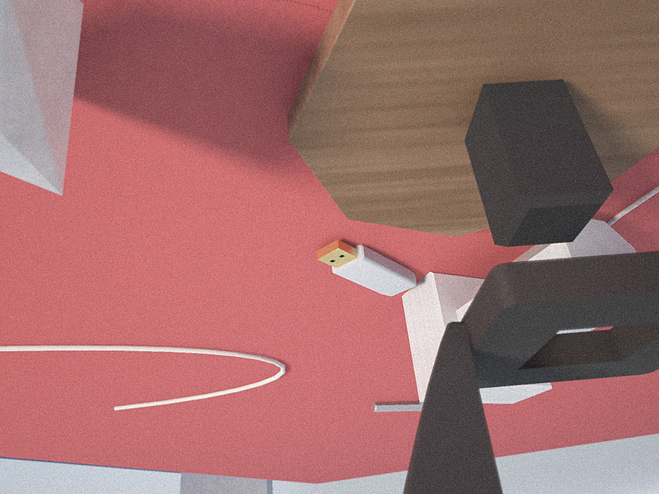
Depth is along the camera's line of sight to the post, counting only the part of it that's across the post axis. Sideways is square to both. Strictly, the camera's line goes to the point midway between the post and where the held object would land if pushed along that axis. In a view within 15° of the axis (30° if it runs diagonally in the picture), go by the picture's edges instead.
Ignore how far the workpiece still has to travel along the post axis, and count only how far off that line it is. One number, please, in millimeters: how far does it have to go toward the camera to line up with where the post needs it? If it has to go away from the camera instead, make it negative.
+1.2 mm
